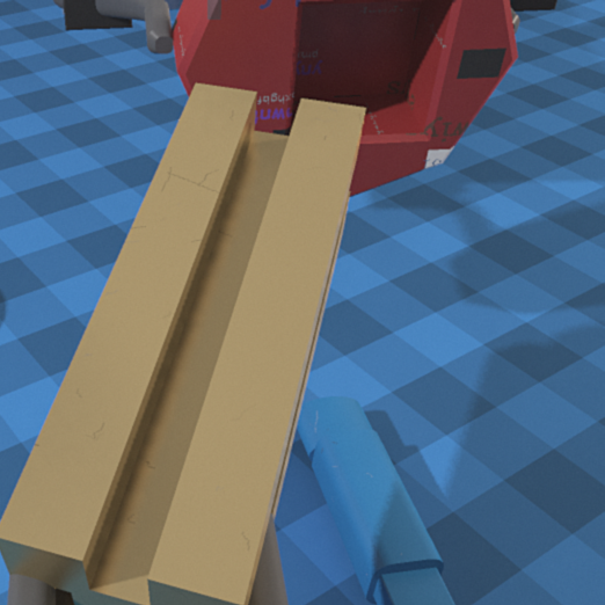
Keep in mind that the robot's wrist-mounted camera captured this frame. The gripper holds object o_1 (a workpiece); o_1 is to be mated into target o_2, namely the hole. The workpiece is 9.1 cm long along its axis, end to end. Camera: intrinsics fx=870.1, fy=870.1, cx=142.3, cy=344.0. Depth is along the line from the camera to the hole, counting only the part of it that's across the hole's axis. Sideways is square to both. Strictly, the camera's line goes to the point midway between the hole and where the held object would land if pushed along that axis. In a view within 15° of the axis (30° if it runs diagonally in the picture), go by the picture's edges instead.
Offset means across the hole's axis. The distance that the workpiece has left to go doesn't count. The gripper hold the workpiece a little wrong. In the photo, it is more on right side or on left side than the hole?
Left side
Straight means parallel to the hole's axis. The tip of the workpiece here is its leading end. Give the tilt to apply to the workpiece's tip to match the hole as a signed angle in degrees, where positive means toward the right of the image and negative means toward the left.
-21°
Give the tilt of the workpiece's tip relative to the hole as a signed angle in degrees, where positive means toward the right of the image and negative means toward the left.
+21°
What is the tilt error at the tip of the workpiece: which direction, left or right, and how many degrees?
Right, 21°
